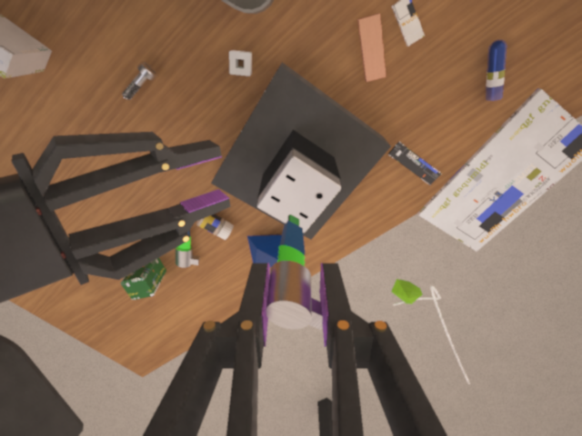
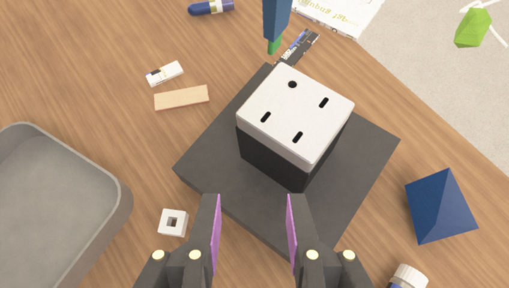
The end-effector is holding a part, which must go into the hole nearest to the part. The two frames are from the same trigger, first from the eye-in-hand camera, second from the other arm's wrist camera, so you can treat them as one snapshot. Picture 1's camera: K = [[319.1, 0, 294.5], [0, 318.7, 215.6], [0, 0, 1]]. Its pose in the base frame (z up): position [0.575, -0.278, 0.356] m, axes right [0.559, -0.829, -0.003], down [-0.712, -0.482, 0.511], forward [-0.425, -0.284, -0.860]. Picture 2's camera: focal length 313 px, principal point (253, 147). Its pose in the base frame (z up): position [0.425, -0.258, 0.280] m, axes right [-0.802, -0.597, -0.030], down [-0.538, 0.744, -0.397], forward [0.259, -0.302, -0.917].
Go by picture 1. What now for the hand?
Turn the part 2.2 degrees clockwise, as seen from its tail end. Move the part 3.1 mm to the left and 3.5 mm nearer to the camera. Then guide it straight in.

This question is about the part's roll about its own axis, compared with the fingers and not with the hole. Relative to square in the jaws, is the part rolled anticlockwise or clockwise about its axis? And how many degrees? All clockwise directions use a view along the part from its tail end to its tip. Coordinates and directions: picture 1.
31.7 degrees clockwise

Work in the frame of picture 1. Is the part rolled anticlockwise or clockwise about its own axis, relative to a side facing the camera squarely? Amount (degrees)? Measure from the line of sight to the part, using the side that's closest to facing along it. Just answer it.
29.2 degrees clockwise
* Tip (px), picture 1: (293, 217)
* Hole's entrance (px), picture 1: (290, 178)
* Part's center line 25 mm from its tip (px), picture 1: (292, 239)
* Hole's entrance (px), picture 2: (265, 117)
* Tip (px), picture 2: (274, 48)
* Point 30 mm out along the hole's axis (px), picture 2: (265, 90)
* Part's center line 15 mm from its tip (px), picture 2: (276, 24)
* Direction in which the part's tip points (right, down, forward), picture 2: [0.00, 0.38, 0.93]
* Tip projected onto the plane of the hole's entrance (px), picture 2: (271, 113)
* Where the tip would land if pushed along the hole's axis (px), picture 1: (294, 182)
